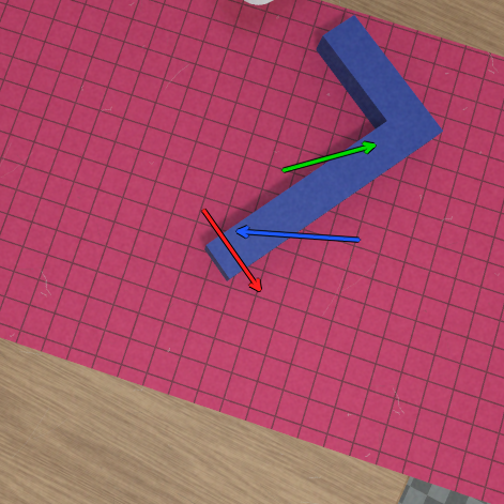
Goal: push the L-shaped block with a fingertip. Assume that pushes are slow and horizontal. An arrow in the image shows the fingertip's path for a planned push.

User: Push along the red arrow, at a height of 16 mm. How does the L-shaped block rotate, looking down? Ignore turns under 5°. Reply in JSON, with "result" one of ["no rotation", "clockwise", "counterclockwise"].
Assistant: {"result": "counterclockwise"}

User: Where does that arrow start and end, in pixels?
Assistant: From [204, 210] to [259, 289]
